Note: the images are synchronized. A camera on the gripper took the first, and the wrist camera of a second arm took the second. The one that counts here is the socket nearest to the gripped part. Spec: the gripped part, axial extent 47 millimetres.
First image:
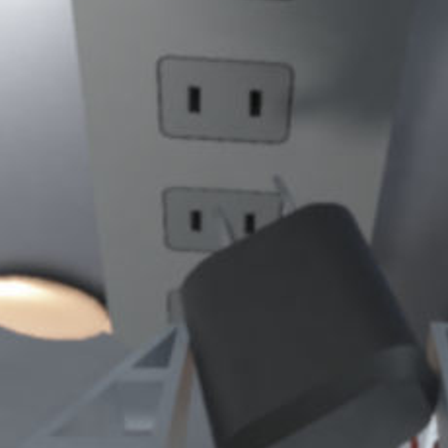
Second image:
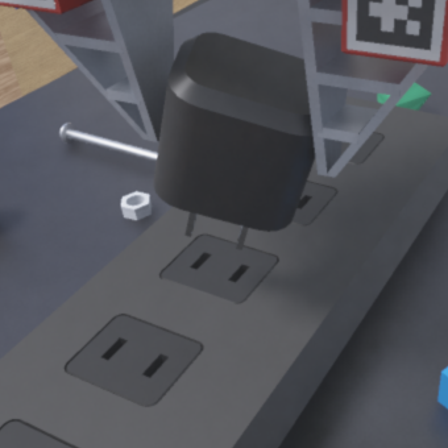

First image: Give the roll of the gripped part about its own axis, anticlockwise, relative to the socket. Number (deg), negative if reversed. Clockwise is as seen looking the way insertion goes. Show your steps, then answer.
Across its tip, its midline runs from [217, 217] to [283, 182]
Matched to the socket, that would run from [214, 207] to [285, 192]
So it's rolled about 24° anticlockwise
=> 24
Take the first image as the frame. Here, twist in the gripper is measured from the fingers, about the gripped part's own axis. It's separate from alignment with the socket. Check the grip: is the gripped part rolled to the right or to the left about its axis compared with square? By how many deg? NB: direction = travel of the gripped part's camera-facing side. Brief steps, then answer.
Across its tip, its midline runs from [217, 217] to [283, 182]
Square in the fingers, that would run from [214, 209] to [285, 190]
So it's rolled about 19° to the left
=> left, 19°
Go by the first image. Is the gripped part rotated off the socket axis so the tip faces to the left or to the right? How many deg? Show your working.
Tip at [250, 200]
30 mm back along its center line: [302, 336]
If it were straight, that would be at [237, 347]
The difference has a component of 63.7 px to the right
At about 6.29 px/mm, that's 63.7 / 6.29 = 10.1 mm
Its rear end leans asin(10.1 / 30) = 20° that way, so its tip points to the left
=> left, 20°
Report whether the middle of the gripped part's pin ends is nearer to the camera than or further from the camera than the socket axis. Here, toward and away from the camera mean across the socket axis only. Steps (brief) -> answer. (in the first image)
The first image: tip at [250, 200], socket at [225, 101]
The second image: tip at [215, 235], socket at [219, 266]
Let g be the gap along the axis, d the offset away from the first image's camera, and s the offset to the right in the first image
s ≈ 7.5 mm
In the first image it looks 17.8 mm out along the axis: 0.66 g + 0.75 d - 0.03 s = 17.8
In the second image it looks 7.9 mm out along the axis: 0.77 g - 0.46 d - 0.44 s = 7.9
Solving: g = 18.9 mm, d = 7.4 mm
=> further
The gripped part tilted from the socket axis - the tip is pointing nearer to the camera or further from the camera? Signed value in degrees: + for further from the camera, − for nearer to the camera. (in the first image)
3
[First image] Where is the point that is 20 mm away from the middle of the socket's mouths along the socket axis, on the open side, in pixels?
[213, 172]
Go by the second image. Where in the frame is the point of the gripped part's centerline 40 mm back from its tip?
[249, 103]
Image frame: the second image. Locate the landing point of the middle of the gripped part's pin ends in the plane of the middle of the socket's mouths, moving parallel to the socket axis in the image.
[225, 291]
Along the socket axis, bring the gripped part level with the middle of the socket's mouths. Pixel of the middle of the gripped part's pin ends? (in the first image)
[257, 132]
